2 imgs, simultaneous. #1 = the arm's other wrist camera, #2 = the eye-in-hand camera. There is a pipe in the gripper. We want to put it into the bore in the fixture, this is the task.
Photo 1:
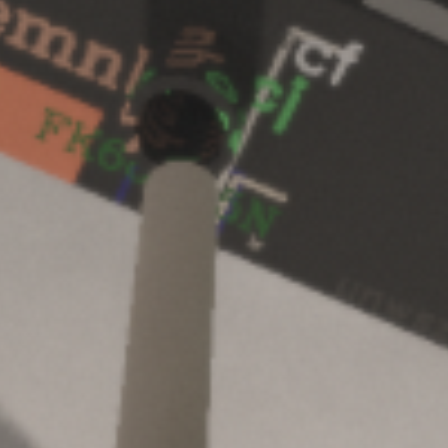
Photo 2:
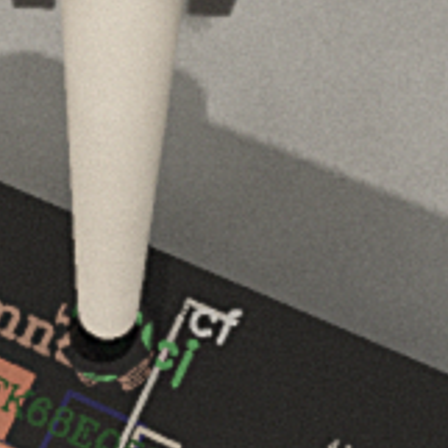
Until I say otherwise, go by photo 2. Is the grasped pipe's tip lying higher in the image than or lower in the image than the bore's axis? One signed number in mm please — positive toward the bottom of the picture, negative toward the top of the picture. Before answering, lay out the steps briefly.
Tip at [108, 308], bore at [102, 327]
Gap along the axis ≈ 12.4 mm
Pushed straight in, it lands at [120, 331]
Its miss has a component of 4.0 px toward the bottom of the picture
Scale that way ≈ 7.79 px/mm
Offset = 4.0 / 7.79 = 0.5 mm
Final answer: 0.5

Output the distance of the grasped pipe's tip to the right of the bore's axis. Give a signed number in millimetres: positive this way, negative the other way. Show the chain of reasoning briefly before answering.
Tip at [108, 308], bore at [102, 327]
Gap along the axis ≈ 12.4 mm
Pushed straight in, it lands at [120, 331]
Its miss has a component of 17.2 px to the right
Scale that way ≈ 7.88 px/mm
Offset = 17.2 / 7.88 = 2.2 mm
Final answer: 2.2

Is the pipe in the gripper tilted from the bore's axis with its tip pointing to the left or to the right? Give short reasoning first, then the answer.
Tip at [108, 308]
50 mm back along its center line: [113, 193]
If it were straight, that would be at [38, 172]
The difference has a component of 74.4 px to the right
At about 11.58 px/mm, that's 74.4 / 11.58 = 6.4 mm
Its back end leans asin(6.4 / 50) = 7° that way, so its tip points to the left
Final answer: Left

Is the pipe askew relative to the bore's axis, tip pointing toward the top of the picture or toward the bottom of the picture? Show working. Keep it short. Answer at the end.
Tip at [108, 308]
50 mm back along its center line: [113, 193]
If it were straight, that would be at [38, 172]
The difference has a component of 22.9 px toward the bottom of the picture
At about 11.08 px/mm, that's 22.9 / 11.08 = 2.1 mm
Its back end leans asin(2.1 / 50) = 2° that way, so its tip points toward the top of the picture
Final answer: Up
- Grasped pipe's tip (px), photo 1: [181, 193]
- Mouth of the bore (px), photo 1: [180, 131]
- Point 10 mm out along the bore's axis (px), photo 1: [162, 177]
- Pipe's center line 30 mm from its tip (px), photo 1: [167, 377]
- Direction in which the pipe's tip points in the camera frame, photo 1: [0.00, -0.52, 0.85]
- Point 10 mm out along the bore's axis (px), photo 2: [92, 309]
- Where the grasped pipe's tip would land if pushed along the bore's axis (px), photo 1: [202, 136]
